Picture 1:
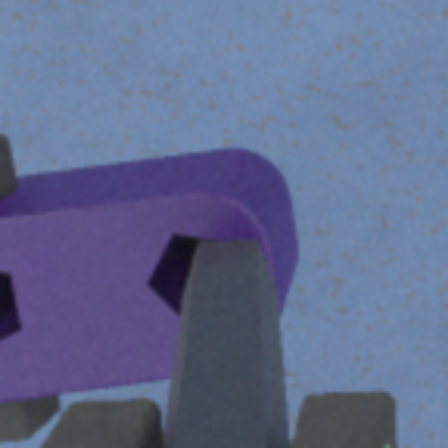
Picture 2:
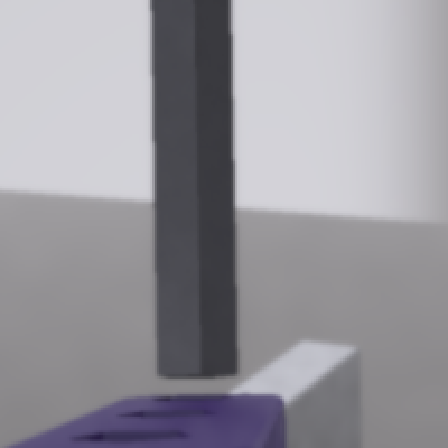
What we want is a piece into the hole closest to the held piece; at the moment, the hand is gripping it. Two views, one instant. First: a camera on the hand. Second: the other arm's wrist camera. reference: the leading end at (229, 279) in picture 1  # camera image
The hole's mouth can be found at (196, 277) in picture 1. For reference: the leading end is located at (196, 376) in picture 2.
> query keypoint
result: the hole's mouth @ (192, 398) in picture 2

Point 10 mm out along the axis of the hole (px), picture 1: (184, 298)
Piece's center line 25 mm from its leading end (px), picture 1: (228, 334)
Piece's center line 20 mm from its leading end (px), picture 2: (194, 221)
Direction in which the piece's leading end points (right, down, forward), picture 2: [0.02, 1.00, -0.01]
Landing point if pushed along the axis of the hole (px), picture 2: (197, 396)
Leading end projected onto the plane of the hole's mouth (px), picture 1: (232, 274)
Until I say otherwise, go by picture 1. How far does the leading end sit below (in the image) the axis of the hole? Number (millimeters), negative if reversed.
-0.3
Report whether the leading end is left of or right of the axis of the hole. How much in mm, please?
4.1 mm right
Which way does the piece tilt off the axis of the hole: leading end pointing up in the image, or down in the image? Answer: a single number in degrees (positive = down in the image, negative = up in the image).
1
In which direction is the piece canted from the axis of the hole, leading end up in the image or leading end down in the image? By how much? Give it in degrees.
1° down
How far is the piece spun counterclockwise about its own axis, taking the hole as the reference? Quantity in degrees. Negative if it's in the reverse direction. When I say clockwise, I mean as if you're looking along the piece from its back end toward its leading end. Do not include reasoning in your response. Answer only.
11
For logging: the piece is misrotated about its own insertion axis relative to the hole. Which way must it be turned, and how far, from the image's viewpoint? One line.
clockwise 11 degrees
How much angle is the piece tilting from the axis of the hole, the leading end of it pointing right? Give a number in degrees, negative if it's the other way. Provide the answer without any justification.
-6
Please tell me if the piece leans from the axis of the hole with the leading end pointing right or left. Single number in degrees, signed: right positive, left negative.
-6
